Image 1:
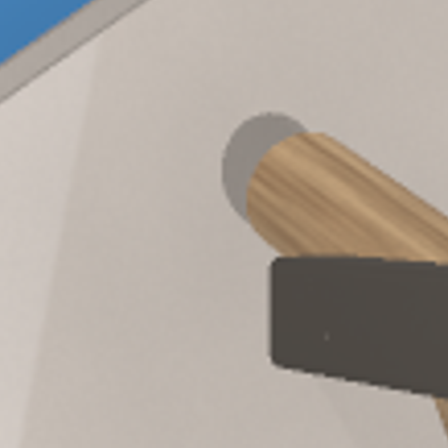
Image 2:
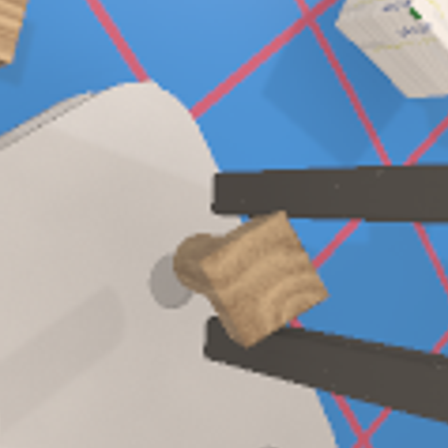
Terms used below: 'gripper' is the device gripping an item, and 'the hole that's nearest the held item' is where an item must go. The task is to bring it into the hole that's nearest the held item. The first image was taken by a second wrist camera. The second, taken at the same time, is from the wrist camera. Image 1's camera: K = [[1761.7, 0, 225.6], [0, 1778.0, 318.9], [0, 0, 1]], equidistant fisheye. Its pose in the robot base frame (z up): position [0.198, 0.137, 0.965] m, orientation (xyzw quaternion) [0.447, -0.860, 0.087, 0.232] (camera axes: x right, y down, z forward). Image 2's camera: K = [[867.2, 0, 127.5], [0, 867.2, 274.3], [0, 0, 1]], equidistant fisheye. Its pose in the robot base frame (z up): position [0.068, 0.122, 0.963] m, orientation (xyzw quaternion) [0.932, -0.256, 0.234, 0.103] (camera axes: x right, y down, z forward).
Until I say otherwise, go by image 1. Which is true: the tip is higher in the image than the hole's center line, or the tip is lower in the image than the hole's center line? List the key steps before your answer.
Tip at [300, 190], hole at [272, 171]
Gap along the axis ≈ 13.8 mm
Pushed straight in, it lands at [233, 191]
Its miss has a component of 18.9 px down in the image
Scale that way ≈ 9.54 px/mm
Offset = 18.9 / 9.54 = 2.0 mm
Answer: Lower
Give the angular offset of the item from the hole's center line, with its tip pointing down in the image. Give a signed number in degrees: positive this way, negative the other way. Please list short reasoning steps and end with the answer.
Tip at [300, 190]
10 mm back along its center line: [352, 230]
If it were straight, that would be at [355, 190]
The difference has a component of 40.0 px down in the image
At about 10.77 px/mm, that's 40.0 / 10.77 = 3.7 mm
Its rear end leans asin(3.7 / 10) = 22° that way, so its tip points up in the image
Answer: -22
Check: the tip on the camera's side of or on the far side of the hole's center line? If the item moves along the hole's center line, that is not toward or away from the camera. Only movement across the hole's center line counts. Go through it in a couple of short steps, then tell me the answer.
Image 1: tip at [300, 190], hole at [272, 171]
Image 2: tip at [202, 263], hole at [173, 281]
Let g be the gap along the axis, d the offset away from image 1's camera, and s the offset downward in image 1
s ≈ 2.0 mm
In image 1 it looks 2.7 mm out along the axis: 0.5 g + 0.87 d - 0.01 s = 2.7
In image 2 it looks -4.6 mm across the axis (down is positive): 0.99 d + 0.11 s = -4.6
Solving: g = 13.9 mm, d = -4.9 mm
Answer: Camera's side
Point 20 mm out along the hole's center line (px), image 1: [376, 168]
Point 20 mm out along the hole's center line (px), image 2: [226, 289]
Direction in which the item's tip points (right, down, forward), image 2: [-0.13, -0.07, 0.99]
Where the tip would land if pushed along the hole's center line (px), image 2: [166, 259]
